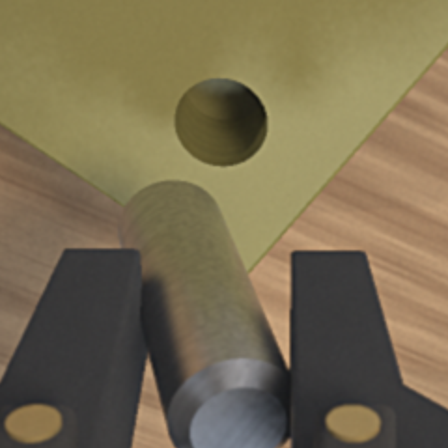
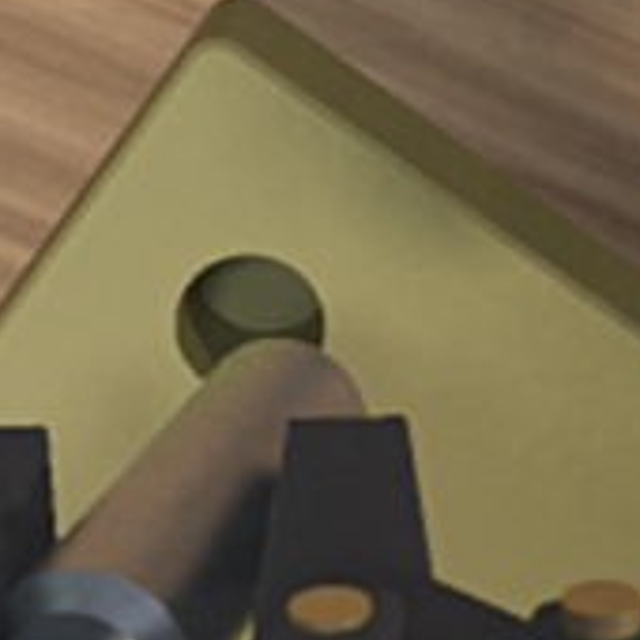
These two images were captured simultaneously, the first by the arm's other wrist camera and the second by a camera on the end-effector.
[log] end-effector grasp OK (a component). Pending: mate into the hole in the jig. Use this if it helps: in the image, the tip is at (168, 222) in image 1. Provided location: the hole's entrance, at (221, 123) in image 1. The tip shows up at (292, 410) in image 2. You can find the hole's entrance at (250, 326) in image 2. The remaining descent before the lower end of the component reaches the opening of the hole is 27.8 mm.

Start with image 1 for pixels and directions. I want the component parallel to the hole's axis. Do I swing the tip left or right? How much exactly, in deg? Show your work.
Tip at (168, 222)
30 mm back along its center line: (209, 342)
If it were straight, that would be at (147, 346)
The difference has a component of 61.4 px right
At about 9.21 px/mm, that's 61.4 / 9.21 = 6.7 mm
Its tail end leans asin(6.7 / 30) = 13° that way, so its tip points left
Answer: 13° right
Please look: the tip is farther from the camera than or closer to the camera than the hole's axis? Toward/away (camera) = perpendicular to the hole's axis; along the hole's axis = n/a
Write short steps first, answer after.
Image 1: tip at (168, 222), hole at (221, 123)
Image 2: tip at (292, 410), hole at (250, 326)
Let g be the gap along the axis, d the offset away from image 1's camera, and s the offset to the right in image 1
s ≈ -5.3 mm
In image 1 it looks 13.4 mm out along the axis: 0.38 g + 0.93 d + 0.04 s = 13.4
In image 2 it looks 5.7 mm out along the axis: 0.34 g - 0.93 d + 0.1 s = 5.7
Solving: g = 27.6 mm, d = 3.4 mm
Answer: farther
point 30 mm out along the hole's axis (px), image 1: (211, 213)
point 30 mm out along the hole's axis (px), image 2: (219, 451)
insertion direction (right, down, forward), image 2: [-0.01, -0.28, 0.96]
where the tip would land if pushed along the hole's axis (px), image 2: (311, 299)
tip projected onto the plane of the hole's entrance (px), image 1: (183, 138)
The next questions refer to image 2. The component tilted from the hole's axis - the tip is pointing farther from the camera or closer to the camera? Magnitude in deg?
3° closer
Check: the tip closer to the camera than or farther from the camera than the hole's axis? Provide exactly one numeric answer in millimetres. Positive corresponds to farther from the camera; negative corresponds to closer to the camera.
-3.8
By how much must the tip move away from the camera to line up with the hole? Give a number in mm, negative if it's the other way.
3.8
